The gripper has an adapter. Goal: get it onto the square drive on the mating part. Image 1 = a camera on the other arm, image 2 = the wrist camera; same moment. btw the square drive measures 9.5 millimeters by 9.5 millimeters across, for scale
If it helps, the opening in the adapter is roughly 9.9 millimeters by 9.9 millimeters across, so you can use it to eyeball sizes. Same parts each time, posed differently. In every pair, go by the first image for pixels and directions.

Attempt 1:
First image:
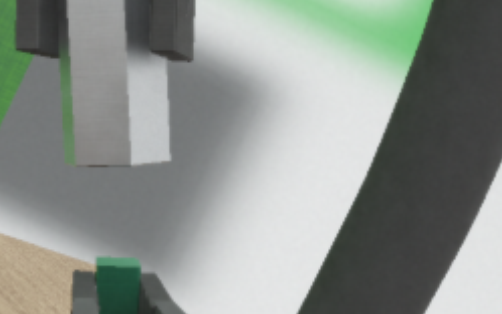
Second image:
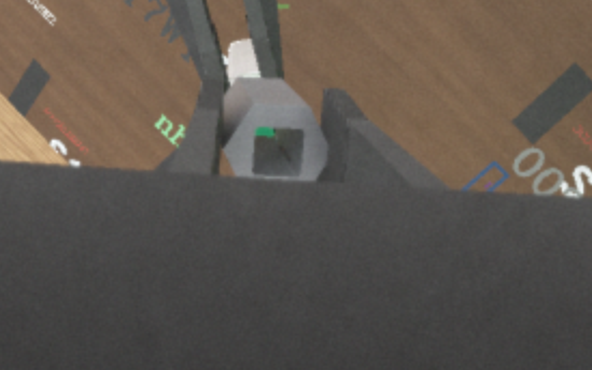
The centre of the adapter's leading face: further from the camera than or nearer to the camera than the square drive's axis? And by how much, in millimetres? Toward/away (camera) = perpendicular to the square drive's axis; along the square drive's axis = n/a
nearer, 7.6 mm

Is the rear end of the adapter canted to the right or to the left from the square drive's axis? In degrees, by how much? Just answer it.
left, 4.9 deg

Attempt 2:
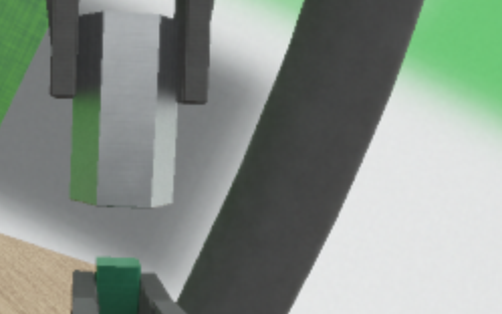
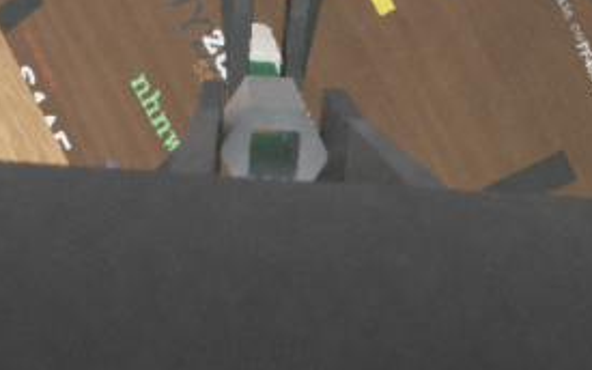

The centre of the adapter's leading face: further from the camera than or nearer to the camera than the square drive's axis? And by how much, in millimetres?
0.0 mm

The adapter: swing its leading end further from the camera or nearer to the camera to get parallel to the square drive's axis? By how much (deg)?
0.0 deg

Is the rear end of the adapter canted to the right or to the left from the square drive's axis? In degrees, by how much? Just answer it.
0.0 deg

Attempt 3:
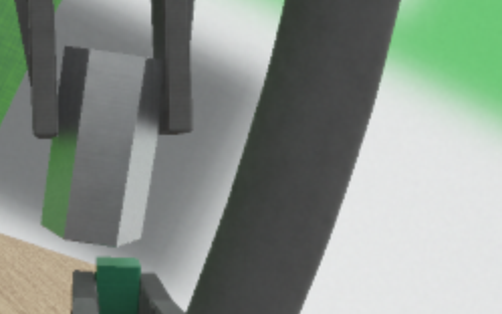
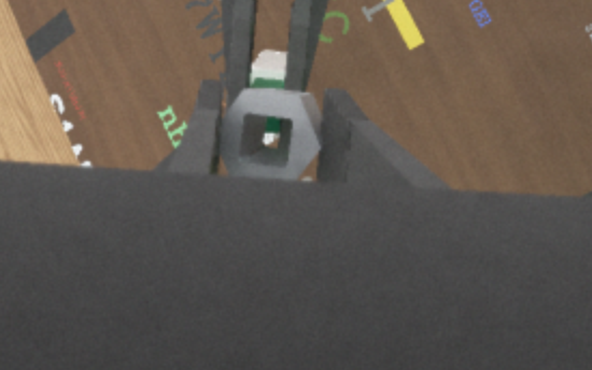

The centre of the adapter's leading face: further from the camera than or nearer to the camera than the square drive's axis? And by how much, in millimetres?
further, 2.1 mm

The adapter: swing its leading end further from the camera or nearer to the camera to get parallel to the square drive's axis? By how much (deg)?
nearer, 4.6 deg

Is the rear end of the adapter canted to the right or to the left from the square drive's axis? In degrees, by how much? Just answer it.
right, 6.0 deg

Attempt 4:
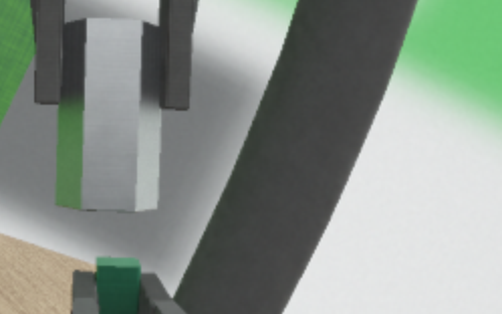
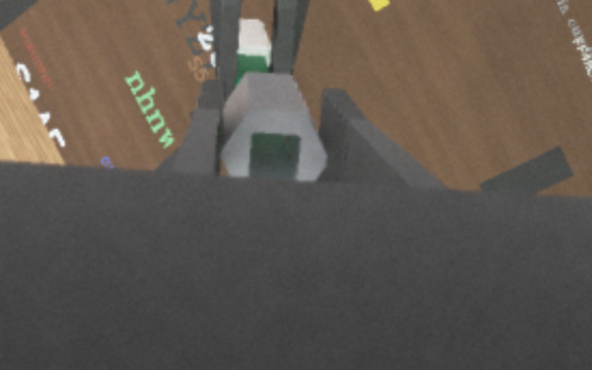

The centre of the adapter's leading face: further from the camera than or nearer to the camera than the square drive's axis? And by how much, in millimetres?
further, 1.1 mm

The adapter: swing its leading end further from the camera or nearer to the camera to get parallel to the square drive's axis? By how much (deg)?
further, 2.2 deg

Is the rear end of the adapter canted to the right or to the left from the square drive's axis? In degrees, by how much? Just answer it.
left, 0.5 deg

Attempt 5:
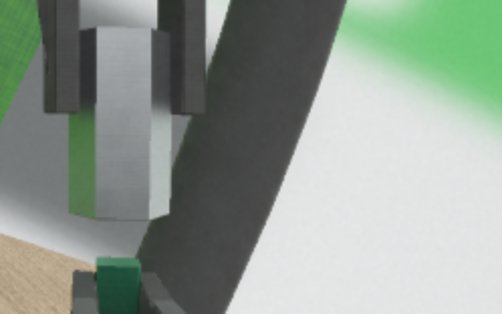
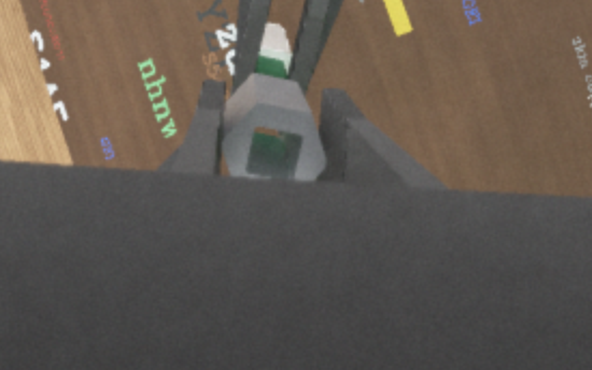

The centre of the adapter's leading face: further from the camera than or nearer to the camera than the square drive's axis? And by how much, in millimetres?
further, 2.2 mm

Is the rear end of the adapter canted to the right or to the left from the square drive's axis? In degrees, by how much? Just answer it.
left, 2.0 deg
